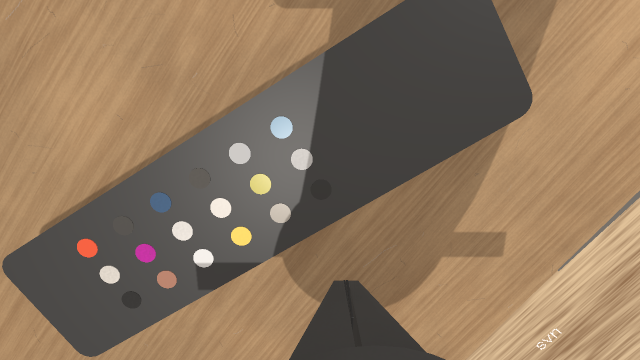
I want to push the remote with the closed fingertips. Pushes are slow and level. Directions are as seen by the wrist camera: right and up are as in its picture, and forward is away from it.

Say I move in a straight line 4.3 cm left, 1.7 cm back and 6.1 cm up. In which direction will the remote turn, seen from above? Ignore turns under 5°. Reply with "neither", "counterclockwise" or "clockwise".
counterclockwise

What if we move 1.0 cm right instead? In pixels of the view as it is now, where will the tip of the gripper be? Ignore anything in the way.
[373, 287]

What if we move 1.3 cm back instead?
[348, 296]
